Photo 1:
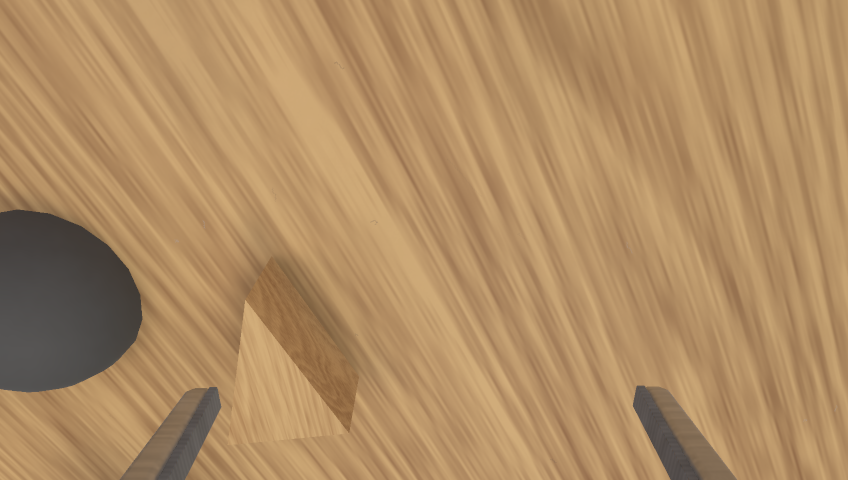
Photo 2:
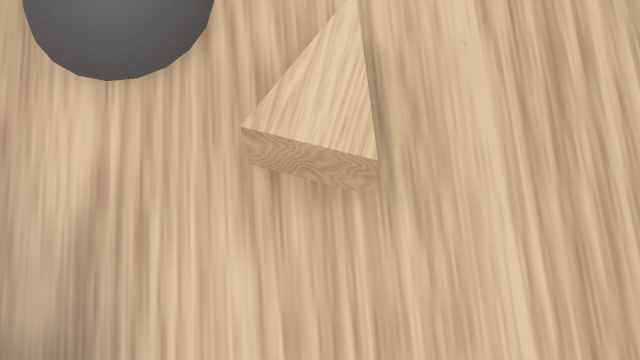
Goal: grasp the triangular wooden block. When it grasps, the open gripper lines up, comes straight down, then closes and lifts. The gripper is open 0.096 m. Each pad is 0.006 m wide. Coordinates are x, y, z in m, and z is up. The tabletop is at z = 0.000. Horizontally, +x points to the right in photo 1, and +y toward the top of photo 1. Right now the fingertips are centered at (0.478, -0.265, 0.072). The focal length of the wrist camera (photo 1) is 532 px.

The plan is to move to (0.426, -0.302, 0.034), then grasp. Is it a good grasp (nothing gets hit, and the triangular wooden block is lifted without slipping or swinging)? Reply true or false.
false
